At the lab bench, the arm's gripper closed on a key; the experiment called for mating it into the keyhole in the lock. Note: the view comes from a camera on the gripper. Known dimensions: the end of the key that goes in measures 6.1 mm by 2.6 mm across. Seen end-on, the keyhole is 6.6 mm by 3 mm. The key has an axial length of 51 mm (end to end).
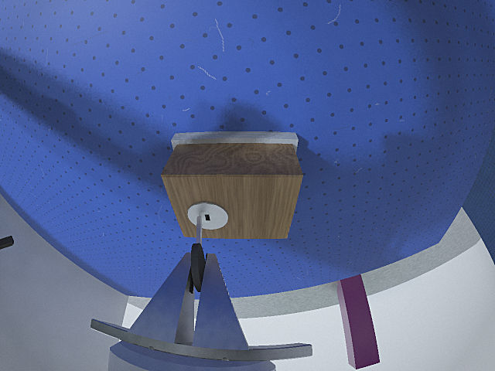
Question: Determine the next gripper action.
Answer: Tilt the key's back end 8 deg to the left and 3 deg further from the camera, pivoting on its tip. Move the key 5.2 mm to the right. Then push it straight in.
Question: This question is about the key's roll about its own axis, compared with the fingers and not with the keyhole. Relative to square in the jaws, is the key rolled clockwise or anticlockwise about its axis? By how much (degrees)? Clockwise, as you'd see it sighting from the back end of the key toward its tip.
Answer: Hard to tell from this view: somewhere between 5 deg clockwise and 37 deg anticlockwise. A closer look or another angle would help.
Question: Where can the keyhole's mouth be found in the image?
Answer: (207,217)
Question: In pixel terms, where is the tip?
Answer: (199,217)
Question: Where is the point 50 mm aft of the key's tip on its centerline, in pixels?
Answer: (199,288)
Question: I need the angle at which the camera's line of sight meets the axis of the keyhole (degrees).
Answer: 52 deg
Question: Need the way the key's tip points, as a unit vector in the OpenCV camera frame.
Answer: [-0.14, -0.66, 0.74]
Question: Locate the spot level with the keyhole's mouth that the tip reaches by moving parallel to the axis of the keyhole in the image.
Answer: (199,215)
